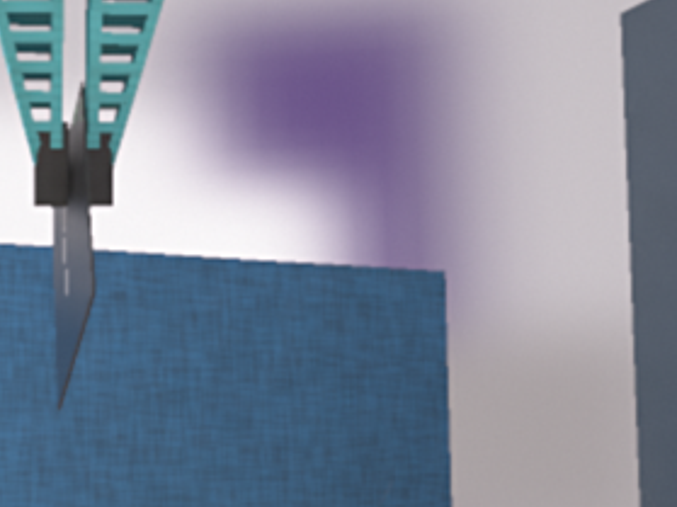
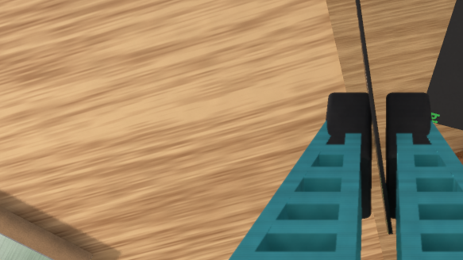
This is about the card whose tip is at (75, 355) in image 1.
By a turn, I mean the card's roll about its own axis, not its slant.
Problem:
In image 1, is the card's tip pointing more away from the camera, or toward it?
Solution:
toward
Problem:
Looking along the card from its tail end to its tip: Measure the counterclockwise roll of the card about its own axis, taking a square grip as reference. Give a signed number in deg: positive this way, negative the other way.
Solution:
+8
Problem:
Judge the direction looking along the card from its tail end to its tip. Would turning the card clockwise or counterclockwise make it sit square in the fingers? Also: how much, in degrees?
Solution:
clockwise, 8°
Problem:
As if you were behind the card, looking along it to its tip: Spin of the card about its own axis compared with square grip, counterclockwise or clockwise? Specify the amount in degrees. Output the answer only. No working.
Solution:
counterclockwise, 8°
